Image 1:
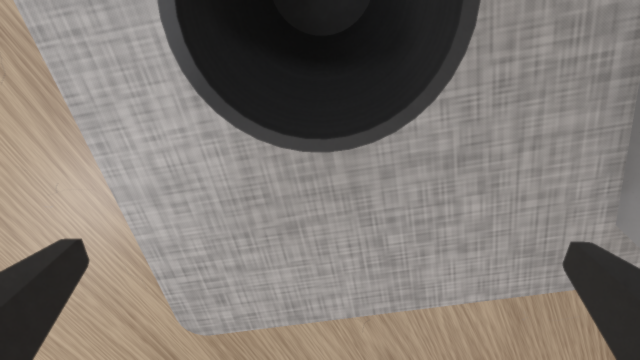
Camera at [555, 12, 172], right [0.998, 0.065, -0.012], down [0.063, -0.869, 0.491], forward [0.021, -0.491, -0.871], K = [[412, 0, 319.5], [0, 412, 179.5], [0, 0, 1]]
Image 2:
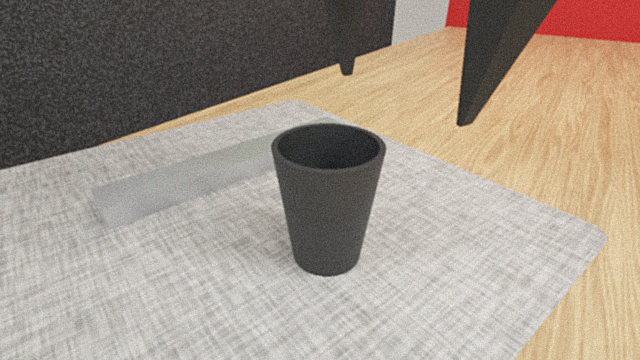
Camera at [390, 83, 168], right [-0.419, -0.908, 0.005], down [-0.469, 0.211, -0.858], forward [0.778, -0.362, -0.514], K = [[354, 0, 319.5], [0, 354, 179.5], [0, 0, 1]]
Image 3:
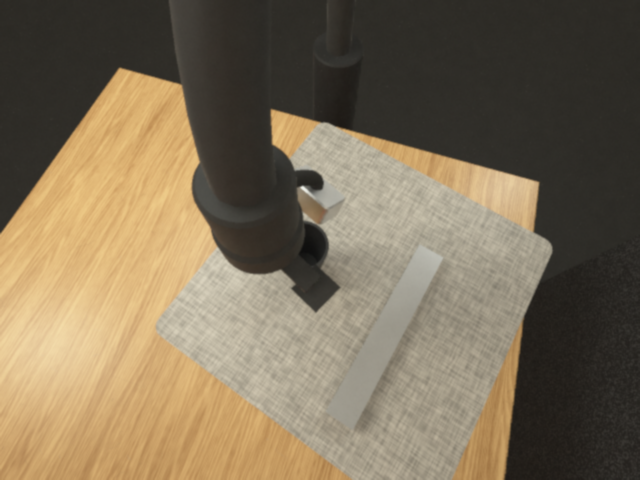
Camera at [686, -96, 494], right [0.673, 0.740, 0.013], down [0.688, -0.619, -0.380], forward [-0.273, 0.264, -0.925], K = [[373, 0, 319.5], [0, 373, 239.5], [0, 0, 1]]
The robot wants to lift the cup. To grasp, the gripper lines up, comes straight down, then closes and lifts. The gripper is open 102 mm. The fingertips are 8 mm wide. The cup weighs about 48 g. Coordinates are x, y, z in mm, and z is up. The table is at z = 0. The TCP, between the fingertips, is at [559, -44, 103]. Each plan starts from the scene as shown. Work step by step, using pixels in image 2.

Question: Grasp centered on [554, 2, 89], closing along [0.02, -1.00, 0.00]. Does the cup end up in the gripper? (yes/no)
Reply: Open fingertips: [238, 150] and [402, 119]
Their height above the table: 89 mm
Way in: clear.
Between the pads: nothing. They close 7 mm short of it.
Answer: no

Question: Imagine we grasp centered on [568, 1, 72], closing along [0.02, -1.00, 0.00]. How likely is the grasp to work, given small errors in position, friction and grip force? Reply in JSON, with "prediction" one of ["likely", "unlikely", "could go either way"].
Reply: Open fingertips: [237, 167] and [388, 136]
Their height above the table: 72 mm
Way in: clear.
The fingers overlap it by 10 mm from their tips.
Width at the pads: 62 mm
Once gripped, the pads press on it about 5° from head-on.
Weight: about 48 g
Center of mass: [327, 205], 14 mm horizontally from the middle of where it's gripped
The pads can hold that.
Answer: {"prediction": "likely"}

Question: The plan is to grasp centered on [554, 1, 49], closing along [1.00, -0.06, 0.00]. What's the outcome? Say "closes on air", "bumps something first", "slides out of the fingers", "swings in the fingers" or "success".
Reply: Open fingertips: [302, 156] and [366, 243]
Their height above the table: 49 mm
Way in: clear.
The fingers overlap it by 33 mm from their tips.
Width at the pads: 64 mm
Once gripped, the pads press on it head-on.
Weight: about 48 g
Center of mass: [327, 205], 1 mm horizontally from the middle of where it's gripped
The pads can hold that.
Answer: success
